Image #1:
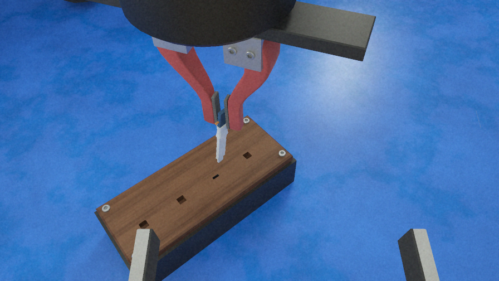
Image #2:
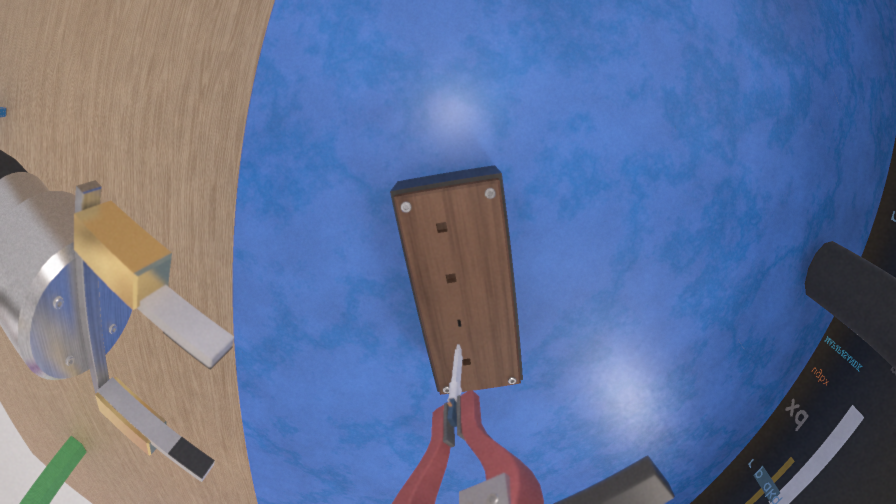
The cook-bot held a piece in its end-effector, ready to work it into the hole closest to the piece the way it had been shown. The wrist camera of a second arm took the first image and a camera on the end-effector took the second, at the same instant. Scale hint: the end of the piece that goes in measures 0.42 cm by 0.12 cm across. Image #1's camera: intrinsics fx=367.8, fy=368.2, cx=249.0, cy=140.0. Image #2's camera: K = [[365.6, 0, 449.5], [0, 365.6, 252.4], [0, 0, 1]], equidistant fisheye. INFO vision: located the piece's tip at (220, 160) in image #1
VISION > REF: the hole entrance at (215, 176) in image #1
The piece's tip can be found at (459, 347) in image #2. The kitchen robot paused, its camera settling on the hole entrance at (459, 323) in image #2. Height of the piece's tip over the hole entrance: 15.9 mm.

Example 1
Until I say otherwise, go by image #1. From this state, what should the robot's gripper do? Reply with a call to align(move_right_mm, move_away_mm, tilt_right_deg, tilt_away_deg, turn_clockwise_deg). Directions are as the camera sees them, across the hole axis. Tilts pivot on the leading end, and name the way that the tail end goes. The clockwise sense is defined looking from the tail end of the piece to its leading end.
align(-4.6, -1.2, -7, 3, 9)

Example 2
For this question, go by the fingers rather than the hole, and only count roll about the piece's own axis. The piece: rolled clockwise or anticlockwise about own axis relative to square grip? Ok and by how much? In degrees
Can't tell exactly from this view: somewhere between 43° clockwise and 8° clockwise. I'd look again from closer, or from another side.
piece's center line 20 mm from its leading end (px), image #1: (221, 142)
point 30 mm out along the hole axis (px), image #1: (211, 150)
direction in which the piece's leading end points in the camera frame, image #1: [-0.10, 0.60, 0.79]
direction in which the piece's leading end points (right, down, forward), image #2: [0.08, -0.45, 0.89]
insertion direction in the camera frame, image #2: [0.00, -0.37, 0.93]
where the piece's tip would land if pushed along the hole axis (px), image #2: (458, 330)
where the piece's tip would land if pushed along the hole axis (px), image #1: (222, 174)
